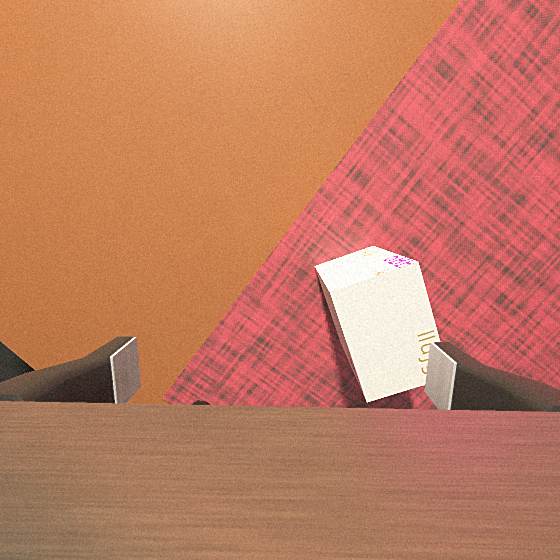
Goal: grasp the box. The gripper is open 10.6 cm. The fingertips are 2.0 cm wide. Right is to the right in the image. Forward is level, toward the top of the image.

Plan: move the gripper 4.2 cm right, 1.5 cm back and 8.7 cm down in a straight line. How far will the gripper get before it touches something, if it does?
About 6.1 cm
